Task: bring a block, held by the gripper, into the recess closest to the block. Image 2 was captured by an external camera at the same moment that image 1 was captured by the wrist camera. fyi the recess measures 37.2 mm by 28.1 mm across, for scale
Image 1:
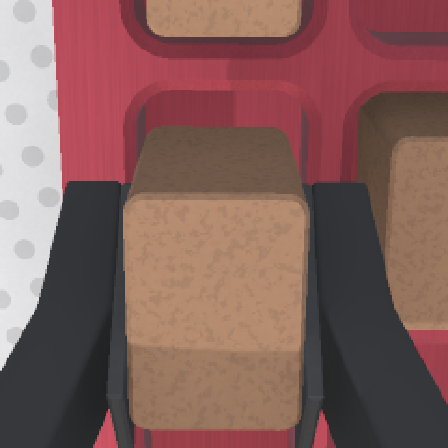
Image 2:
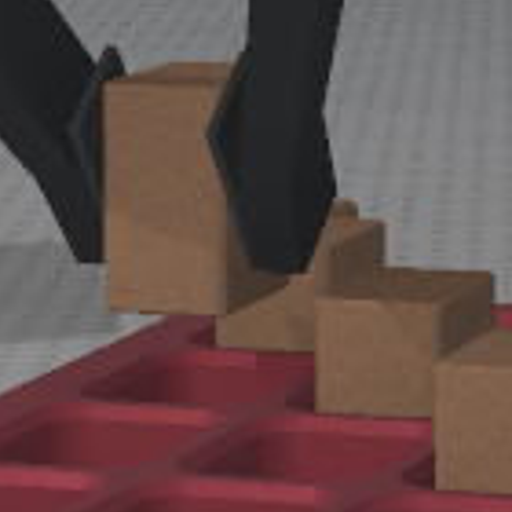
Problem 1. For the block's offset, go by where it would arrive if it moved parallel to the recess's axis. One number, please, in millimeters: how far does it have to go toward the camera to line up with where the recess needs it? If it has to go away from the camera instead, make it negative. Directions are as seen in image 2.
+1.0 mm
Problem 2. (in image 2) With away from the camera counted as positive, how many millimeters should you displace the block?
-1.0 mm
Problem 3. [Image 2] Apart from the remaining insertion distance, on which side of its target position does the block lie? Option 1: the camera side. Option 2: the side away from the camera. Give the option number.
2
